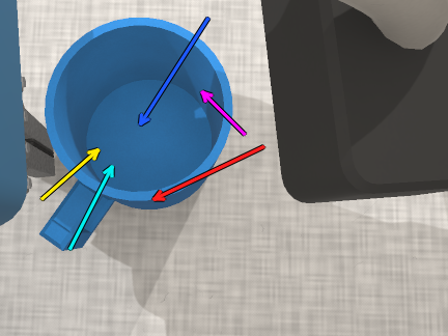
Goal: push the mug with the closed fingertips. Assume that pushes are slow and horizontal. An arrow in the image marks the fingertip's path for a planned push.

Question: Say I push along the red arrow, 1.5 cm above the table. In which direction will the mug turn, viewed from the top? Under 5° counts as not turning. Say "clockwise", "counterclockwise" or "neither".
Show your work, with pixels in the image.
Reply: The push goes from (263, 147) to (154, 198).
In the image, it goes mostly left.
The center of mass is at (138, 139). Projected to the push's height, it's at (141, 145).
The push's line passes below the center of mass.
Pushing left, below the center of mass, turns it clockwise.
Answer: clockwise
